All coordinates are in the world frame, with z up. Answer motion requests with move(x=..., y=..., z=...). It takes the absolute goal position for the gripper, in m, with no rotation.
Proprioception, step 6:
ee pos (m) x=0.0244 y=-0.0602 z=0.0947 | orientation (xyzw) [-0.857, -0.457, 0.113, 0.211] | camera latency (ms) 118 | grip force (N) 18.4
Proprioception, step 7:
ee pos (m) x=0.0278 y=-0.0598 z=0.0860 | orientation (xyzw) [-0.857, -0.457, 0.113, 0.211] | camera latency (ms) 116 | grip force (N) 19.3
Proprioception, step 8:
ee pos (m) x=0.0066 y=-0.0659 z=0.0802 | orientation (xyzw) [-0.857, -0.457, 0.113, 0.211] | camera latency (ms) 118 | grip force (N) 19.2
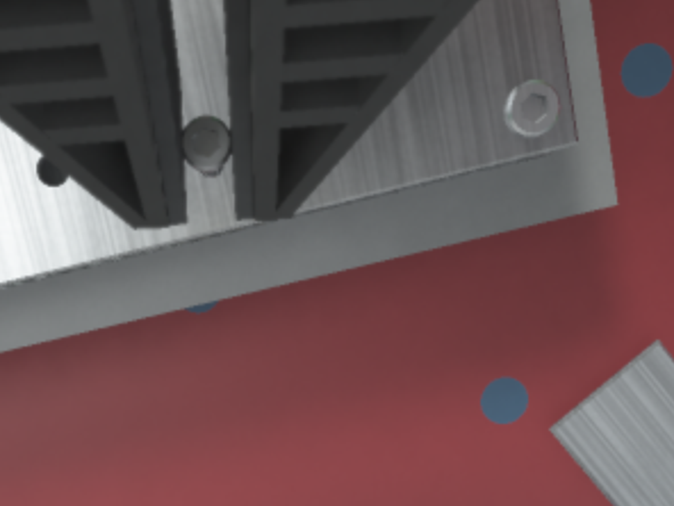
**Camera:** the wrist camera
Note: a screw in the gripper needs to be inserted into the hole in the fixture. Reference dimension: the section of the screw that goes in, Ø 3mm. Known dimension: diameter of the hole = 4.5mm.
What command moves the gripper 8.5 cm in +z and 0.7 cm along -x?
move(x=-0.0004, y=-0.0659, z=0.1652)
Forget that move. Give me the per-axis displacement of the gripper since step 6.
x=-0.0178 y=-0.0057 z=-0.0145
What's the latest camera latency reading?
118 ms
